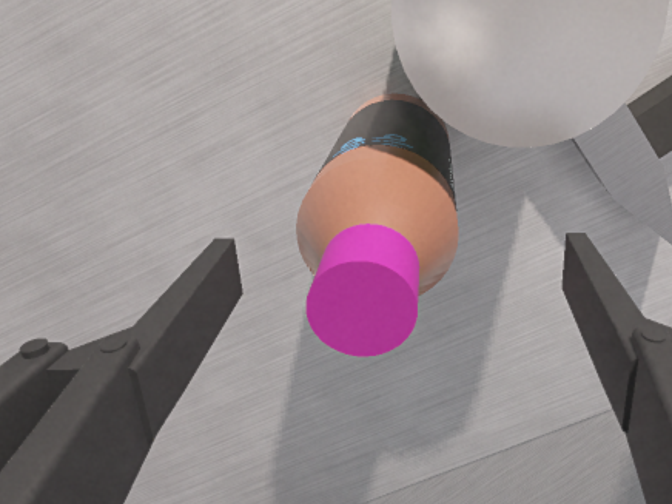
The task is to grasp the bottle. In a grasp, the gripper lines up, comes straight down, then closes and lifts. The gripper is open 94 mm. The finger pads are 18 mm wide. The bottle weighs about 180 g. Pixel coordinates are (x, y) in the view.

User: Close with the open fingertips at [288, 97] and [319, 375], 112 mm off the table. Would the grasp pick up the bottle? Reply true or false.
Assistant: false
